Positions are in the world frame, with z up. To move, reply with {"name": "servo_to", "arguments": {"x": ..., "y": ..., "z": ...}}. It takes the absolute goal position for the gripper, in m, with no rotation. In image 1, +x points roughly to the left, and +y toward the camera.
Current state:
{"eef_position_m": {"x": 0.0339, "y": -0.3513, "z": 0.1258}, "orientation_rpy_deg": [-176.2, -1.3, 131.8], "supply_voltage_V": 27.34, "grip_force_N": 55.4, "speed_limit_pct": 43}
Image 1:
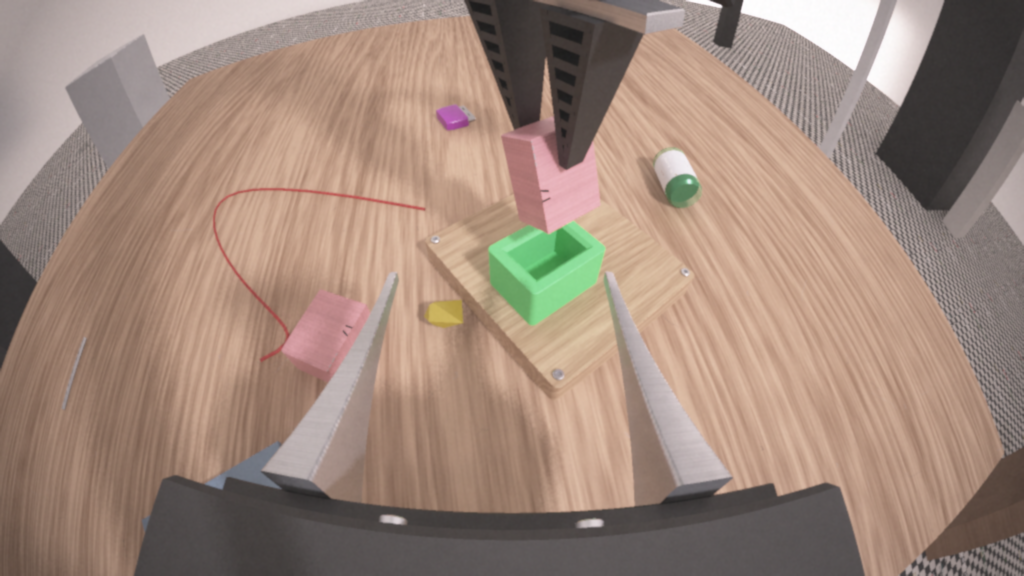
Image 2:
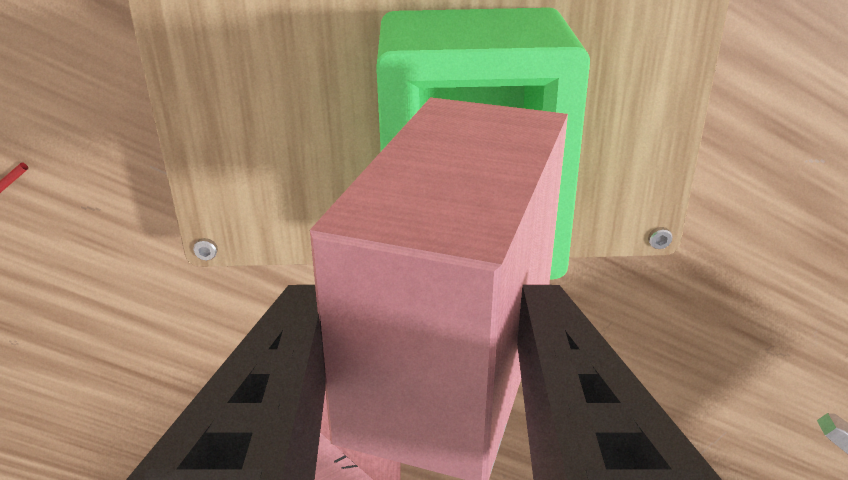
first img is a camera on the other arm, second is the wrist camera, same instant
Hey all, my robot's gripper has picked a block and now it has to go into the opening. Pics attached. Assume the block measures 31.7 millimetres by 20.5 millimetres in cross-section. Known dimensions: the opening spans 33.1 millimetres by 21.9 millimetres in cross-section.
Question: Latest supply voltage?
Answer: 27.34 V
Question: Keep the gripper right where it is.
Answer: {"name": "servo_to", "arguments": {"x": 0.0339, "y": -0.3513, "z": 0.1258}}
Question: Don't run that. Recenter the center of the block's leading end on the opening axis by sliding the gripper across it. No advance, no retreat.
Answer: {"name": "servo_to", "arguments": {"x": 0.0381, "y": -0.3476, "z": 0.1258}}
